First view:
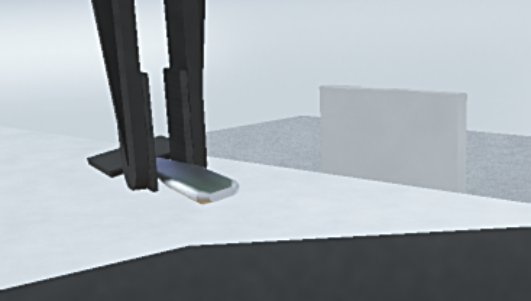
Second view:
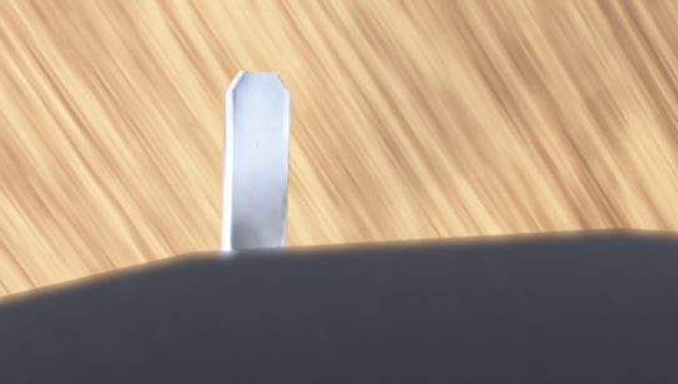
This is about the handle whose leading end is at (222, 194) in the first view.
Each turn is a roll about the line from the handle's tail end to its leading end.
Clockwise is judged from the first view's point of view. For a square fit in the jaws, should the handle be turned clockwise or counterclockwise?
Clockwise
